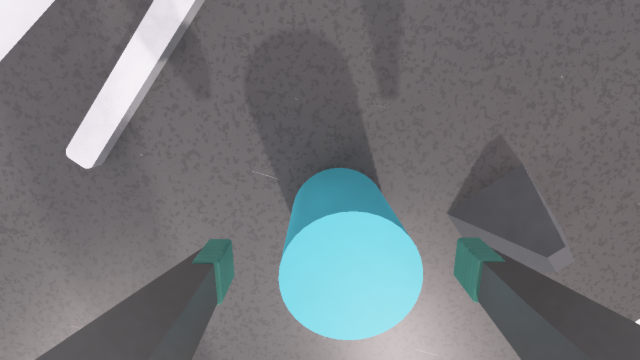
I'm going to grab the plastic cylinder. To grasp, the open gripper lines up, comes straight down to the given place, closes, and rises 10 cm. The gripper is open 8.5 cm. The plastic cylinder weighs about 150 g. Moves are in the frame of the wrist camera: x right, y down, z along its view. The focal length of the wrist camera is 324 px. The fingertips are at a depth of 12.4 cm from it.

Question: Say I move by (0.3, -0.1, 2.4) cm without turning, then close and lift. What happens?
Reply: It's held firmly, and lifts cleanly.

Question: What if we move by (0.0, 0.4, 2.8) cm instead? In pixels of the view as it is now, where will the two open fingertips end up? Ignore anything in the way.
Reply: (249, 252) and (430, 251)

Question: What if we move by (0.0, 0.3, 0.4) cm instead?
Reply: (236, 262) and (450, 261)

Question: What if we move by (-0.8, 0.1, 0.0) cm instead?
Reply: (213, 261) and (435, 260)

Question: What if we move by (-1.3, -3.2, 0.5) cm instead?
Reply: (204, 173) and (417, 173)
